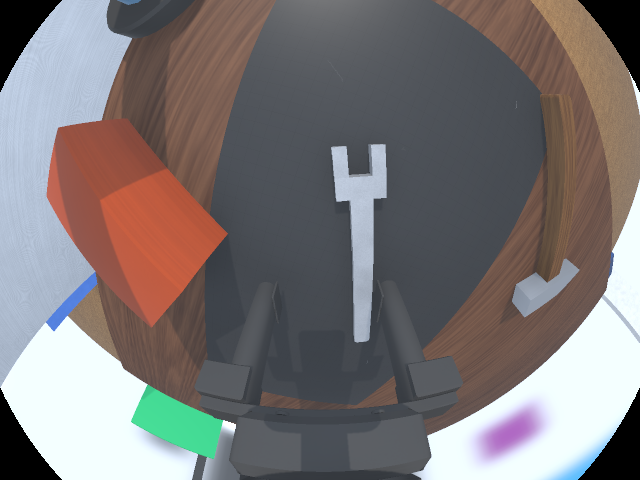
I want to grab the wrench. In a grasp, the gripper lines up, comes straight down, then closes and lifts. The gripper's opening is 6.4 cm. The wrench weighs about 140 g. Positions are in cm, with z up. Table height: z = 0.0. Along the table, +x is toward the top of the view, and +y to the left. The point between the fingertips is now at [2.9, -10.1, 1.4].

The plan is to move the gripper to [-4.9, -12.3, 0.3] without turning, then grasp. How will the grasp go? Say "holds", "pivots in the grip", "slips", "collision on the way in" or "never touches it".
never touches it
